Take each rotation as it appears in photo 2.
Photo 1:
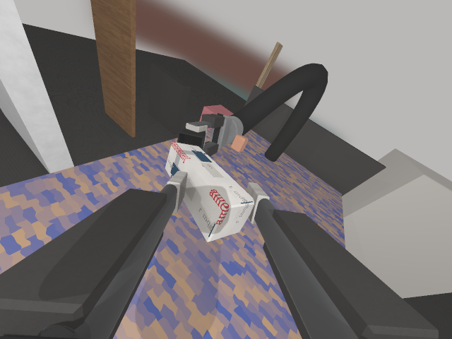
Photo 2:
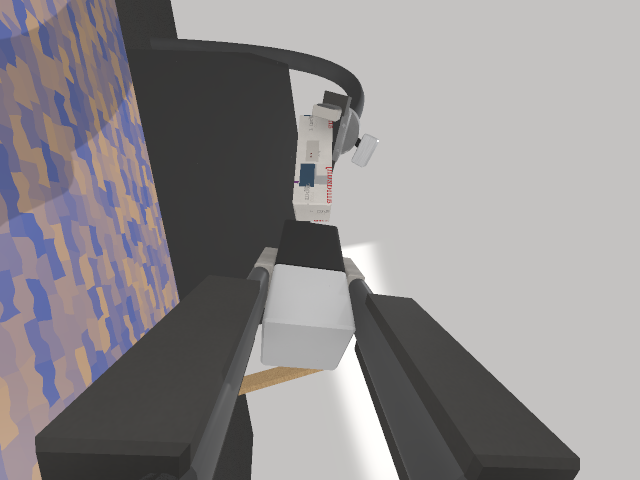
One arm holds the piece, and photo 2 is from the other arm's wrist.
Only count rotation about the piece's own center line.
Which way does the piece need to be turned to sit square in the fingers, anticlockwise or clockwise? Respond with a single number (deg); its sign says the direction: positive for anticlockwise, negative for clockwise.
-13.3
